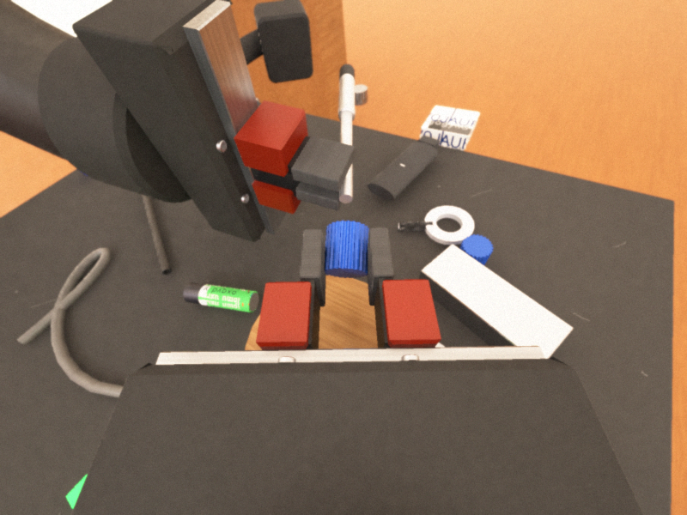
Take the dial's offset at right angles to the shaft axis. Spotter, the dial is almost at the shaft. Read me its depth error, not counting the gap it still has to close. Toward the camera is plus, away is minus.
-1 mm
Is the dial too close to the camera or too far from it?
Too far
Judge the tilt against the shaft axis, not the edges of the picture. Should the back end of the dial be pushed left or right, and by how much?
Right, 3°
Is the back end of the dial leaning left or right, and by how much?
Left, 3°
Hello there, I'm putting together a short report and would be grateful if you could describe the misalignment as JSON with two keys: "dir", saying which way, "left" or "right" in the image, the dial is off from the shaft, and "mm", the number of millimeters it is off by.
{"dir": "right", "mm": 1}
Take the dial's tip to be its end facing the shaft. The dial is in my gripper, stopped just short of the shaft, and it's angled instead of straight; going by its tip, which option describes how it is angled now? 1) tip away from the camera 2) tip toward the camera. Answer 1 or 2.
2
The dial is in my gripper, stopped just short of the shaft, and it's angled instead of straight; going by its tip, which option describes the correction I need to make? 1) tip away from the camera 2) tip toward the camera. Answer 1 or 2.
1
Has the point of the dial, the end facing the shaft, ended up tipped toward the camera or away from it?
Toward the camera
